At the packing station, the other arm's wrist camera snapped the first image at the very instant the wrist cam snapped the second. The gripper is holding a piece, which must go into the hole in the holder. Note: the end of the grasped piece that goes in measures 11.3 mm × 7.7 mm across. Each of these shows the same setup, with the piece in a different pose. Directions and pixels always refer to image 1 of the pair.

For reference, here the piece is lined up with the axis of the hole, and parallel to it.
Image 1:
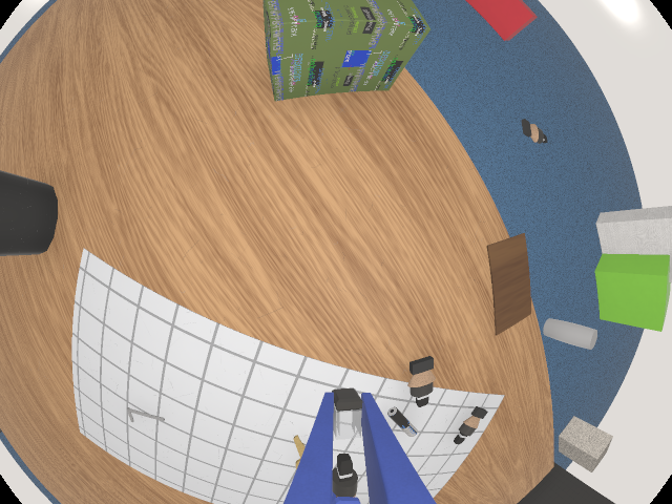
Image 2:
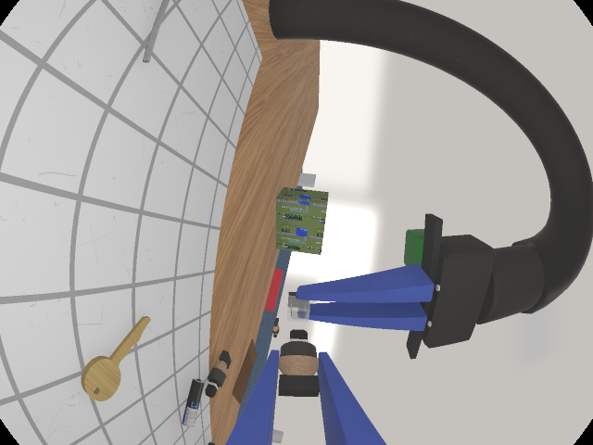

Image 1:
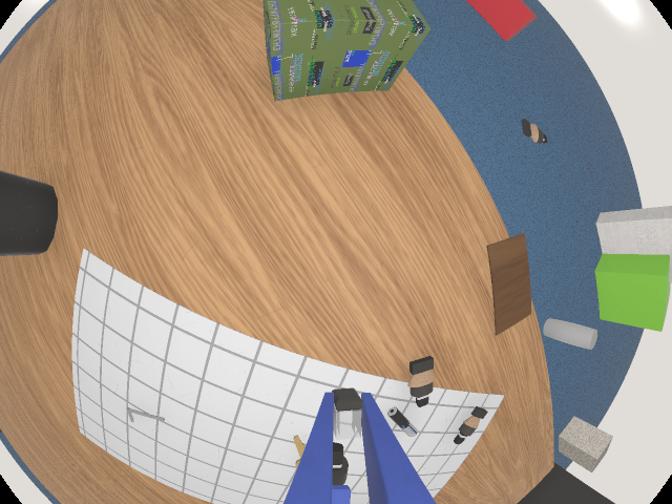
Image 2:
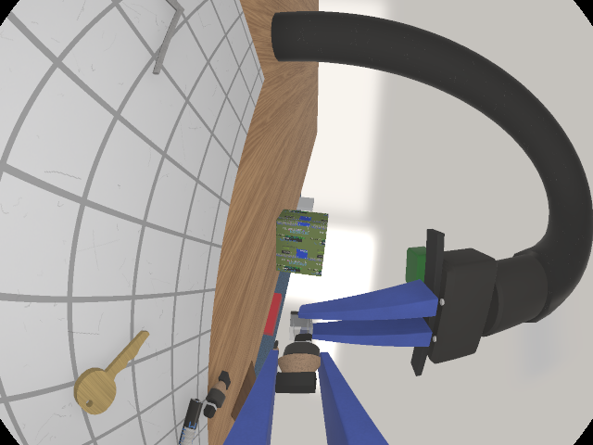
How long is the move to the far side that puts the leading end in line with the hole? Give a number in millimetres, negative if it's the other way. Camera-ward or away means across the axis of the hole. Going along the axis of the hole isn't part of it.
2.9
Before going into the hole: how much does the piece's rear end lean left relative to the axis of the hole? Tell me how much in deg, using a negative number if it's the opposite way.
3.2
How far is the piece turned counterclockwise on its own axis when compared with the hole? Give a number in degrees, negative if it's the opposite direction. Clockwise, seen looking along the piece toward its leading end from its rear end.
12.7
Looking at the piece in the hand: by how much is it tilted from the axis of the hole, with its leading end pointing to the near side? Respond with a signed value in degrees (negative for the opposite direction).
7.9
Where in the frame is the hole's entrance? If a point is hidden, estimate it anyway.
[345, 431]
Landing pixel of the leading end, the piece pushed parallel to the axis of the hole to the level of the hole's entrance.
[336, 433]
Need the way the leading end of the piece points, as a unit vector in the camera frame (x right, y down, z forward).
[0.06, -1.00, 0.01]

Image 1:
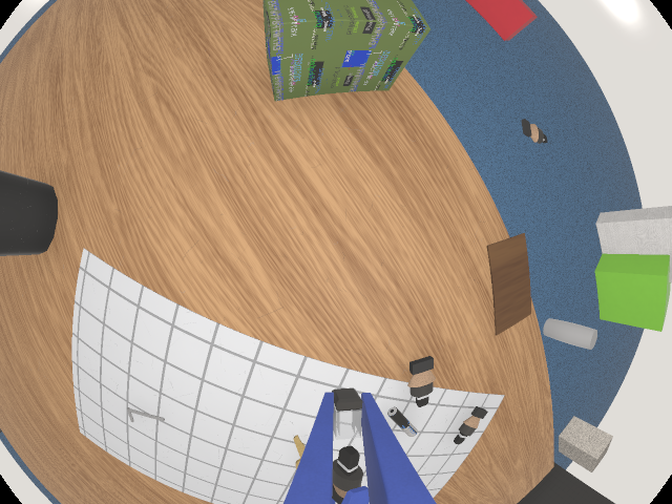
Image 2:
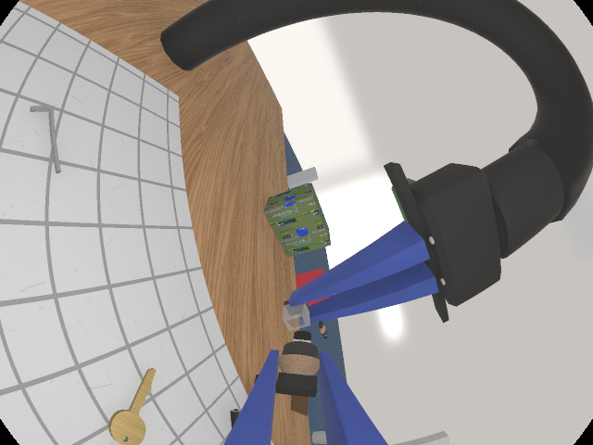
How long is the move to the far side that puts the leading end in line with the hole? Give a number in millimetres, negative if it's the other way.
3.1
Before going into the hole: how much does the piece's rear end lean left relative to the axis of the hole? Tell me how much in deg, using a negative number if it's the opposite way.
5.4
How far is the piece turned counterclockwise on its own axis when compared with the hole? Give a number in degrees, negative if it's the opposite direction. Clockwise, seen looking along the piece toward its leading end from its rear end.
-24.9
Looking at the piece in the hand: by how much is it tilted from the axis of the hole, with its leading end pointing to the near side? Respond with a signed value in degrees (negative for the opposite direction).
2.8
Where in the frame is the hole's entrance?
[345, 431]
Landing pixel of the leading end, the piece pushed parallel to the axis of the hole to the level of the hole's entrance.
[351, 433]
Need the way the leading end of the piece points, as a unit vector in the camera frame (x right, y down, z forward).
[0.10, -0.99, 0.10]

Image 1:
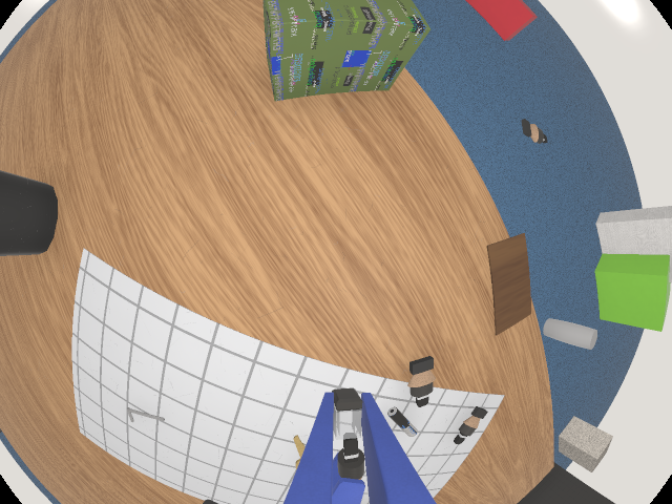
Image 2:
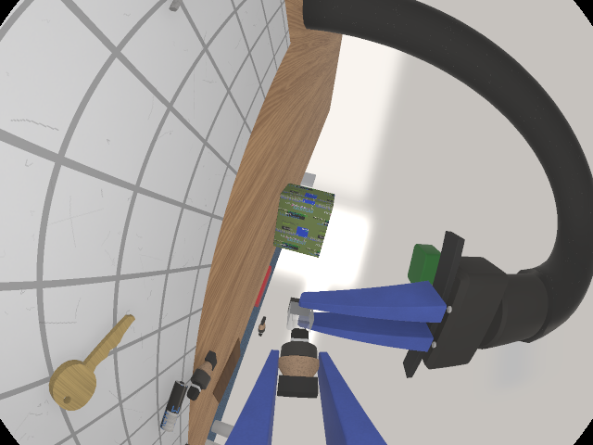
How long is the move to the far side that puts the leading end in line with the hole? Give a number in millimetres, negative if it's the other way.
-0.4
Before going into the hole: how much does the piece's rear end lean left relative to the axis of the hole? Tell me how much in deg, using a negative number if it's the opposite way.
-2.3
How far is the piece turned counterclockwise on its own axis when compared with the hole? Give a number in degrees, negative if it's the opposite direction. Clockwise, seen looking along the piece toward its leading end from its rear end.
7.3
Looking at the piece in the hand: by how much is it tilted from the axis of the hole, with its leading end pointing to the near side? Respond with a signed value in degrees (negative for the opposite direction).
1.7
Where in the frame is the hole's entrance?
[345, 431]
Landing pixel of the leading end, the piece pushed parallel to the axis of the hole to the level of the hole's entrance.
[350, 430]
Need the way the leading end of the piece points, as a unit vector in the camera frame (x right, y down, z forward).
[-0.04, -0.99, 0.12]

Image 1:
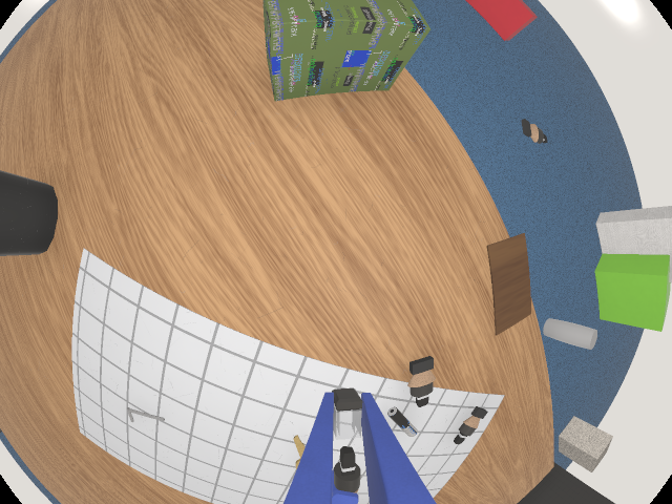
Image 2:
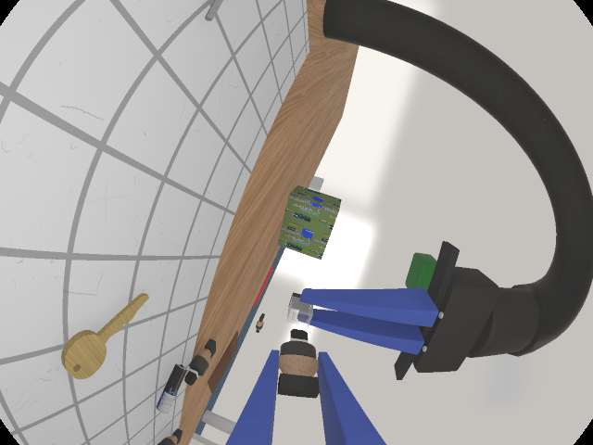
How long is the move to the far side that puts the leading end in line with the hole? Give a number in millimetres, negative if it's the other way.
-0.6
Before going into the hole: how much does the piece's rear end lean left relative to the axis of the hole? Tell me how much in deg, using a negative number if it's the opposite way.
-0.1
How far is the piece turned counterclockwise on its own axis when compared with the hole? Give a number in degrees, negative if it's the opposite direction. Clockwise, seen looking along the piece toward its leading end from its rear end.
2.6
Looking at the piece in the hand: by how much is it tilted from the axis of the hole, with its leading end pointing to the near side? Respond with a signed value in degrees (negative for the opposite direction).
-2.4
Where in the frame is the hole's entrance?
[345, 431]
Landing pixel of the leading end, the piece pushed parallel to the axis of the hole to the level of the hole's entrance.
[348, 430]
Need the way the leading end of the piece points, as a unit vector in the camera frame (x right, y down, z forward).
[0.01, -0.98, 0.19]

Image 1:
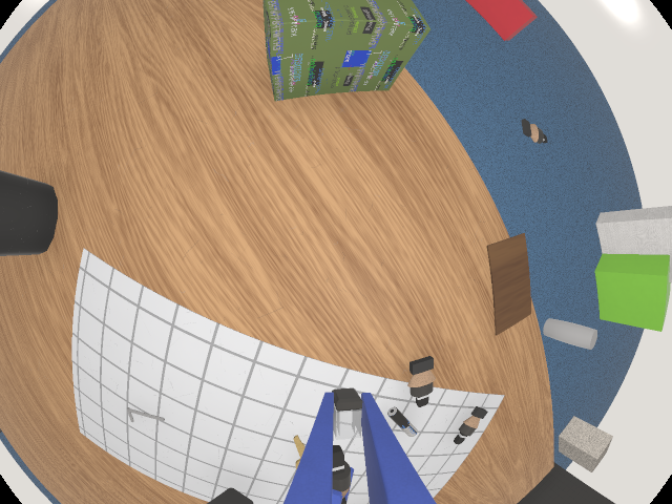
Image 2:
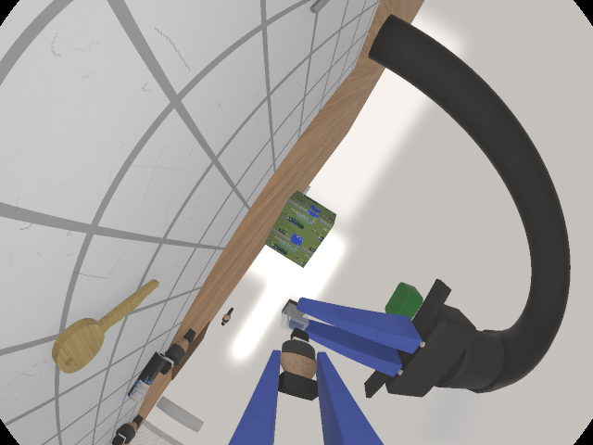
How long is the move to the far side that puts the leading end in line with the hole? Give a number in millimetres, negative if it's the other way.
1.2
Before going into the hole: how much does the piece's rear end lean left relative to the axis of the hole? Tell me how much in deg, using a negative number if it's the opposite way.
-2.3
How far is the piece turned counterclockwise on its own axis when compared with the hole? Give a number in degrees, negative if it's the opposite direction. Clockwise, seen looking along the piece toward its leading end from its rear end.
-2.1
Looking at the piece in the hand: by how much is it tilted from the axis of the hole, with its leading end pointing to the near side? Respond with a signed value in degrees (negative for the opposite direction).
0.5
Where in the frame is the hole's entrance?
[345, 431]
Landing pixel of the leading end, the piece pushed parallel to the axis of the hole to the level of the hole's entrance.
[336, 432]
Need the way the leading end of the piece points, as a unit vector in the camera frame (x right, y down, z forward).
[-0.03, -0.99, 0.14]
